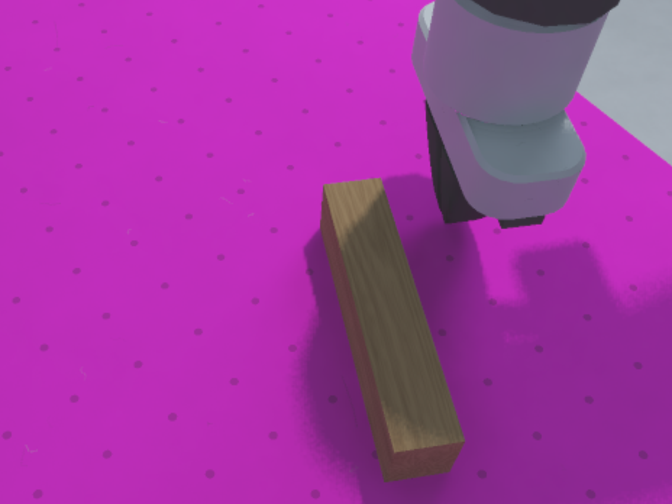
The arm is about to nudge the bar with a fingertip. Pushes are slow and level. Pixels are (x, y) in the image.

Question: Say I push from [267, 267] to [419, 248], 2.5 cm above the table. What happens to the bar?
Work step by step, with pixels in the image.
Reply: In the image, it goes mostly right.
The center of mass is at [382, 319]. Projected to the push's height, it's at [384, 308].
The push's line passes above the center of mass.
Pushing right, above the center of mass, turns it clockwise.
Answer: It slides, and turns clockwise by about 35° (seen from above).
